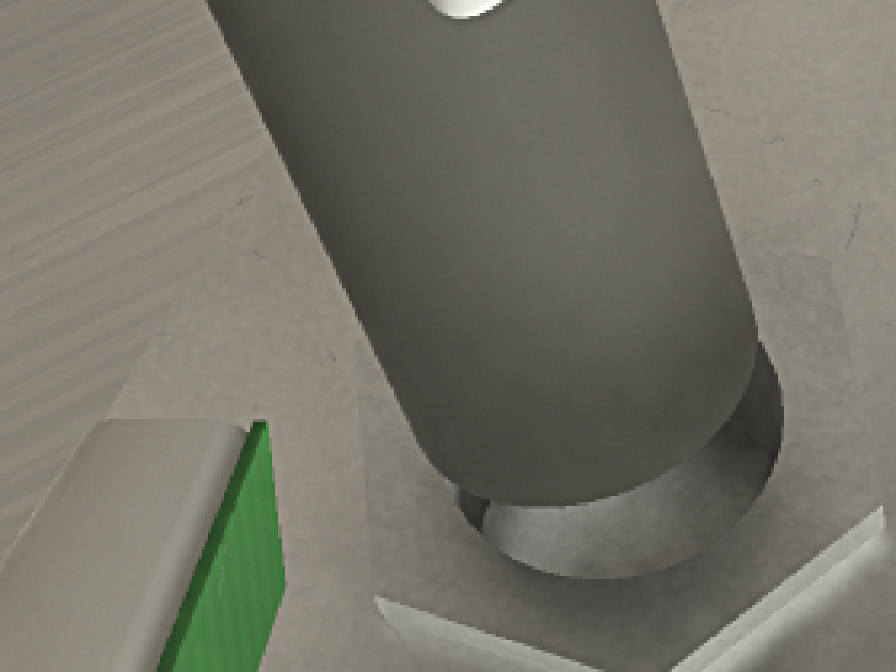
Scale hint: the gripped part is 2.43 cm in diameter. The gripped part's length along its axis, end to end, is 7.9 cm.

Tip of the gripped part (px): [582, 364]
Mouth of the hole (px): [611, 421]
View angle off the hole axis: 30°
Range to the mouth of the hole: 17.8 cm
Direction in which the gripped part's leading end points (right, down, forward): [0.19, 0.70, 0.68]
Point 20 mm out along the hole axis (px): [576, 268]
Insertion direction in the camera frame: [0.04, 0.57, 0.82]
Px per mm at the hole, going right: 14.2
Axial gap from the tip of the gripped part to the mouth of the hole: 9 mm
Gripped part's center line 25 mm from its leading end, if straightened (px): [531, 149]
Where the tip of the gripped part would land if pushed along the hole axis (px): [598, 431]
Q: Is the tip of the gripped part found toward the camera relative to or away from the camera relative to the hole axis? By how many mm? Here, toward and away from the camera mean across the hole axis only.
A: Toward, 1 mm
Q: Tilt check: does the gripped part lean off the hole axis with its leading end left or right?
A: Right
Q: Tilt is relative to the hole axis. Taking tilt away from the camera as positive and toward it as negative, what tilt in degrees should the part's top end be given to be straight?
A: -13°
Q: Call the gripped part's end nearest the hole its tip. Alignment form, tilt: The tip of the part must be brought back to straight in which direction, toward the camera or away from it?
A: The tip must be brought back 13° away from the camera.
